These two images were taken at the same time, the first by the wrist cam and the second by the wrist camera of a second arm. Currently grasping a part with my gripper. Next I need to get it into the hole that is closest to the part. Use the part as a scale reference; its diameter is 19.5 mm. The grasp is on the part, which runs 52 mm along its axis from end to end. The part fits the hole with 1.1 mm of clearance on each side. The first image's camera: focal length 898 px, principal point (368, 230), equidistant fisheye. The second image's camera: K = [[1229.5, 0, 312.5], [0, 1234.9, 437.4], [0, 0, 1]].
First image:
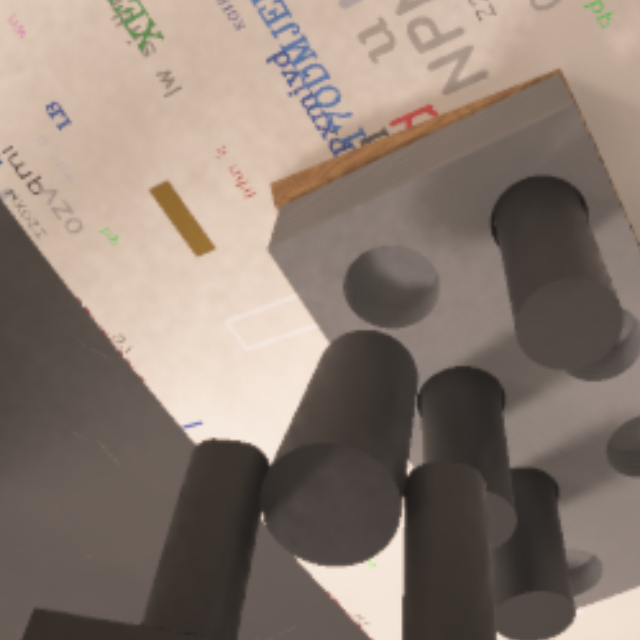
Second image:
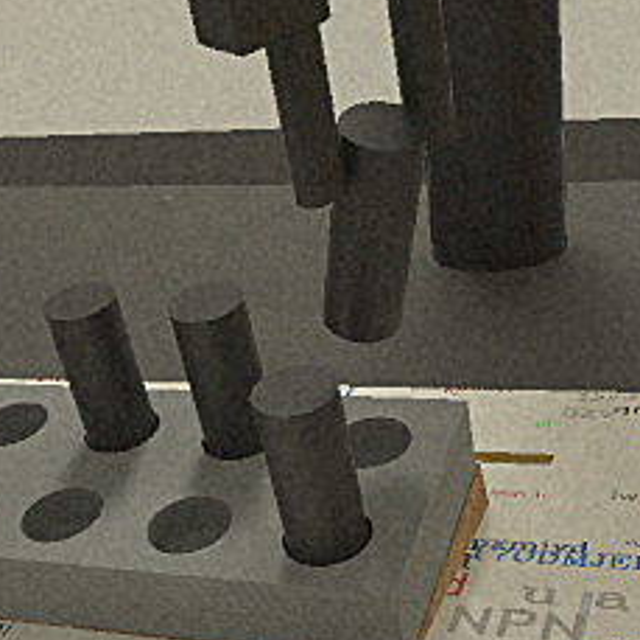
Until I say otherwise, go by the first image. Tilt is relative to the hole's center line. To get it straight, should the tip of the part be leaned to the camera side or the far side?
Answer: Lean it 16° to the camera side.

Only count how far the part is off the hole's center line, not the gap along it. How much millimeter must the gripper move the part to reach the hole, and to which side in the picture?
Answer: 4.1 mm to the right

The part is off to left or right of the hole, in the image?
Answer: Left

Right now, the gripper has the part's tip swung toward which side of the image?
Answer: Right

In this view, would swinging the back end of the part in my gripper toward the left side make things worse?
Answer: Yes
